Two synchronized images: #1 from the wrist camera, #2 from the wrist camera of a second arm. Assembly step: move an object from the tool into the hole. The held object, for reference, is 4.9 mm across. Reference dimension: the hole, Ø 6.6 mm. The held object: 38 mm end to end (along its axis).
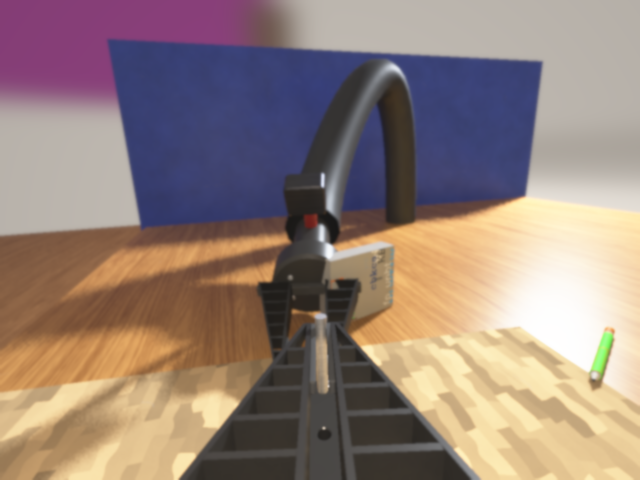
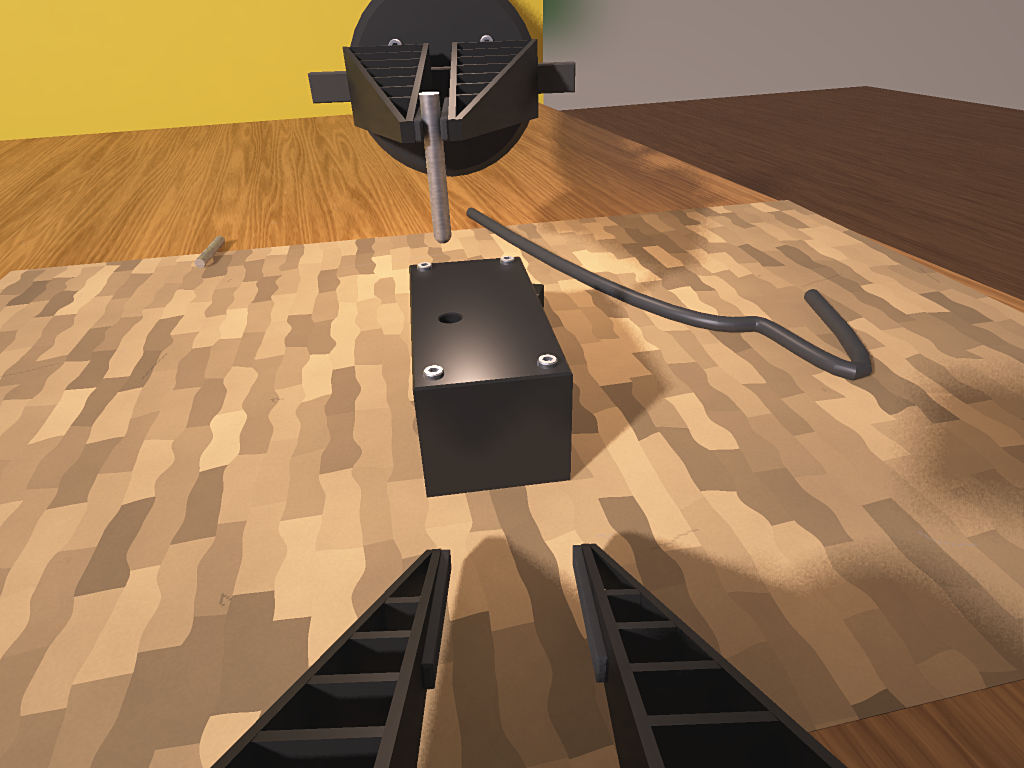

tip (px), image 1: [322, 392]
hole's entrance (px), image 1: [324, 433]
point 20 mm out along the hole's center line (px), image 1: [322, 398]
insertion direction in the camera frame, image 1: [0.03, 0.97, 0.26]
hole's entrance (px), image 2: [450, 317]
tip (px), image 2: [443, 243]
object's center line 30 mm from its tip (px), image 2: [432, 128]
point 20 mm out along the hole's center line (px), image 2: [444, 253]
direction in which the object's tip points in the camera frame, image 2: [0.03, 0.85, 0.52]
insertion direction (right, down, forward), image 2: [0.02, 0.85, 0.53]
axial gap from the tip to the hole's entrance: 22.9 mm
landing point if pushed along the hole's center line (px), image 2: [449, 317]
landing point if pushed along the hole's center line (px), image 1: [324, 434]

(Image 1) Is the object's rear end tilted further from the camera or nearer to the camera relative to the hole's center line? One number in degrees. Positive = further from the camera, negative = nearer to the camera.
0
